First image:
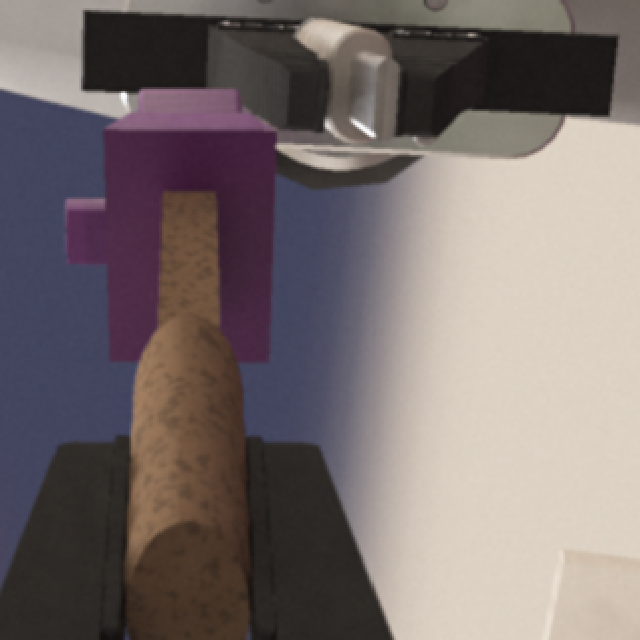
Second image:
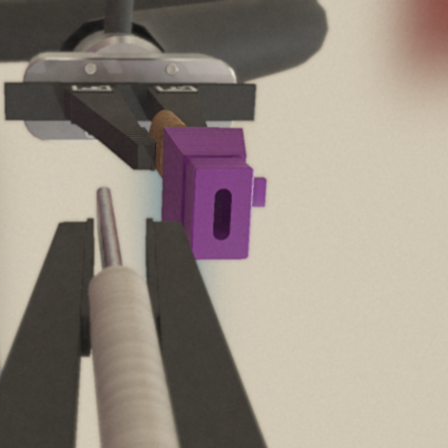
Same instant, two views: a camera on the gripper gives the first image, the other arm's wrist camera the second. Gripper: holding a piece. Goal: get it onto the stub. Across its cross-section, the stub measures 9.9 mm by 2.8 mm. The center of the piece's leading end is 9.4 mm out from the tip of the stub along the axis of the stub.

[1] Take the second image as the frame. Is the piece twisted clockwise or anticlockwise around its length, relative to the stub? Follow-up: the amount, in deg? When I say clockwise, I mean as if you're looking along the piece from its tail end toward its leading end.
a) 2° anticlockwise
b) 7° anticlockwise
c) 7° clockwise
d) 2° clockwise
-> a

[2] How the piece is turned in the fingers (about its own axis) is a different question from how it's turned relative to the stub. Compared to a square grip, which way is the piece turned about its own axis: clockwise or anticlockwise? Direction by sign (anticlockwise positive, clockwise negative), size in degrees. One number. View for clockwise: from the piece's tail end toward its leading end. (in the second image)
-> 0

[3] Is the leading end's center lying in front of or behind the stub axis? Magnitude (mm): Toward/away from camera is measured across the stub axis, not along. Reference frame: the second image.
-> 13.6 mm behind

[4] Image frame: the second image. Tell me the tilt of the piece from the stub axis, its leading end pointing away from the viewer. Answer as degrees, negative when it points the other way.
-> -16

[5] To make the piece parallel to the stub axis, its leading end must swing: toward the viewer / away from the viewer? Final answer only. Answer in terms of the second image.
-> Away
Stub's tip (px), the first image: (385, 100)
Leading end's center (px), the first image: (189, 164)
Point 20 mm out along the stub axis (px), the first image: (408, 112)
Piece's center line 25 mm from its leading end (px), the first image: (189, 254)
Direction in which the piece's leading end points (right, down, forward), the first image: [-0.01, -0.55, 0.84]
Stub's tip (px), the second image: (103, 210)
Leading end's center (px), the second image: (222, 214)
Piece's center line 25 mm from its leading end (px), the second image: (200, 186)
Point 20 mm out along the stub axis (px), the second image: (96, 159)
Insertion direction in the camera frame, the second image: [0.09, 0.55, -0.83]
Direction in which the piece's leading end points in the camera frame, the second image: [0.08, 0.29, -0.95]
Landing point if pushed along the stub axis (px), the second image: (232, 240)
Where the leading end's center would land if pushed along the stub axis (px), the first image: (188, 156)

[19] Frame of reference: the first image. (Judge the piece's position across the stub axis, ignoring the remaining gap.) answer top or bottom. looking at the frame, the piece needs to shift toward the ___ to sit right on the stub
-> top

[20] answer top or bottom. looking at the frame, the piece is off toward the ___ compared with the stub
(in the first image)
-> bottom
